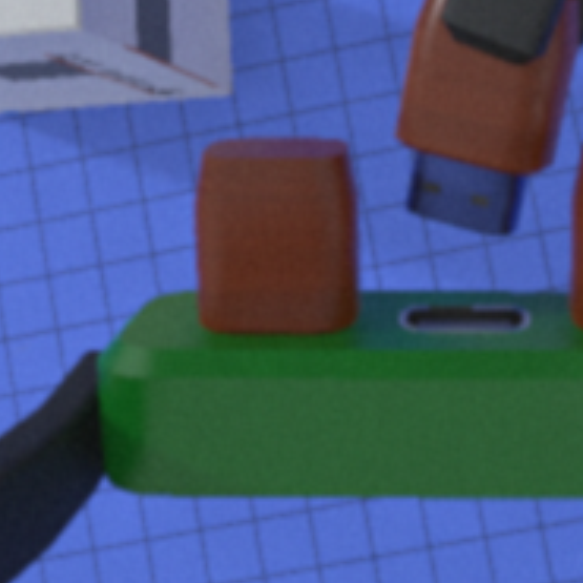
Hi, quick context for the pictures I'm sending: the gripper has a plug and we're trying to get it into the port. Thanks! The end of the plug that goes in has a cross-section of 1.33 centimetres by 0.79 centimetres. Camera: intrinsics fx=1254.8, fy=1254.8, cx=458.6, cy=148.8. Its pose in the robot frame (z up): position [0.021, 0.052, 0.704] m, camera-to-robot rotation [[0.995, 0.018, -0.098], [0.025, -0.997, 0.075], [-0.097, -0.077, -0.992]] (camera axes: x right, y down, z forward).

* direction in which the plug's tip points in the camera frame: [-0.19, 0.96, 0.20]
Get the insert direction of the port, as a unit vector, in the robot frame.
[0.00, -0.96, -0.27]
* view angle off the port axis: 71°
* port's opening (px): (464, 318)
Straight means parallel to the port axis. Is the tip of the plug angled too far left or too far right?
Too far left
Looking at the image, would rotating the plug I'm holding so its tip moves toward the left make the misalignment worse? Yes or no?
Yes
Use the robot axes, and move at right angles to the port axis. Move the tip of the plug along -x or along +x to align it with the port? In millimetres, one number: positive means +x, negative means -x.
1.0
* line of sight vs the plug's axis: 76°
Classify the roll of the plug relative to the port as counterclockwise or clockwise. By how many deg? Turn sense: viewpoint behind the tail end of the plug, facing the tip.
clockwise, 18°
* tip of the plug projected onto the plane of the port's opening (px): (460, 302)
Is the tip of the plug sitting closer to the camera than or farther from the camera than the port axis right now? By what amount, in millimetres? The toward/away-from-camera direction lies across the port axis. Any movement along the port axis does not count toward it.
farther, 5.6 mm
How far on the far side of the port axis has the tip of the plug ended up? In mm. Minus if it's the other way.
5.6
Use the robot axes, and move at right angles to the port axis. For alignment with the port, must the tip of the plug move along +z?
yes
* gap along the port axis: 10.3 mm
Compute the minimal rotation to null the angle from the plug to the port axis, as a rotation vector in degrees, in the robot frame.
[1, -3, 11]
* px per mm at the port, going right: 8.7
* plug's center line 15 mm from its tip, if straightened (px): (460, 93)
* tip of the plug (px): (460, 219)
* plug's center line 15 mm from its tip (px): (485, 96)
